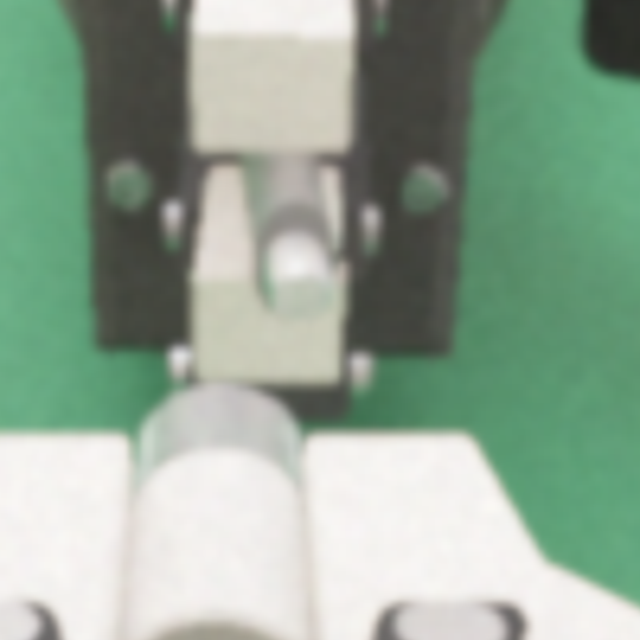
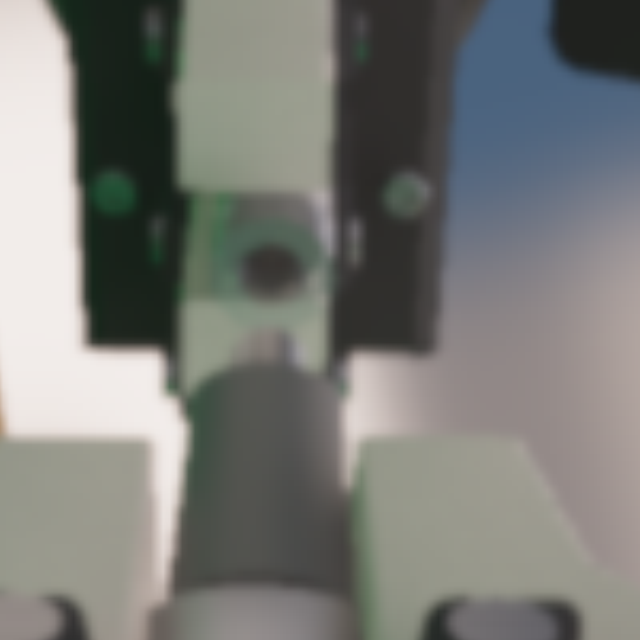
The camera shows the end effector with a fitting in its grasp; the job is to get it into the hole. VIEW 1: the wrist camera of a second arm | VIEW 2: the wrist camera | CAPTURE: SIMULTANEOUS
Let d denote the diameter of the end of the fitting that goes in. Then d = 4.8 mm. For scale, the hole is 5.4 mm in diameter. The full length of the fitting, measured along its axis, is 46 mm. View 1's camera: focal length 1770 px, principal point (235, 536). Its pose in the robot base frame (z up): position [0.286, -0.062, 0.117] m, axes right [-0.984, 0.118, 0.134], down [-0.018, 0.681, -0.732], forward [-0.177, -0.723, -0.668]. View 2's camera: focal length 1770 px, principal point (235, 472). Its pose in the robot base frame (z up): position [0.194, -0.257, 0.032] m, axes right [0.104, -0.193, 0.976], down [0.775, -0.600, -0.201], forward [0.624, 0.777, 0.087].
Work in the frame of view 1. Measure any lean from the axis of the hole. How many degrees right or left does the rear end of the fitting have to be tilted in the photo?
2° right.
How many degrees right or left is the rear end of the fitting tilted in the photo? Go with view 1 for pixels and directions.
2° left.
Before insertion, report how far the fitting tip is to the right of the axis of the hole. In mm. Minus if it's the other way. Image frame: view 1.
5.4
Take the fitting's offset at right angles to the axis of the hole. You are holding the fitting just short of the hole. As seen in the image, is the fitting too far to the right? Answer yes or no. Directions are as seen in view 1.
Yes
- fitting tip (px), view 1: (301, 298)
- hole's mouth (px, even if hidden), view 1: (220, 459)
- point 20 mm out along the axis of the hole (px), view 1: (223, 321)
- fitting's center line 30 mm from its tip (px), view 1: (278, 163)
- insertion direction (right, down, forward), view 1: [0.00, 0.51, -0.86]
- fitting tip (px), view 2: (268, 354)
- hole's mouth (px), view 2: (272, 275)
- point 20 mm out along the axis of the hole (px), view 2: (270, 396)
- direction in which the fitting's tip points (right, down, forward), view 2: [0.03, -0.54, 0.84]
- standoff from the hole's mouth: 24.5 mm
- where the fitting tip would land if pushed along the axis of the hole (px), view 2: (270, 210)
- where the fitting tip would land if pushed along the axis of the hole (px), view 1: (313, 462)
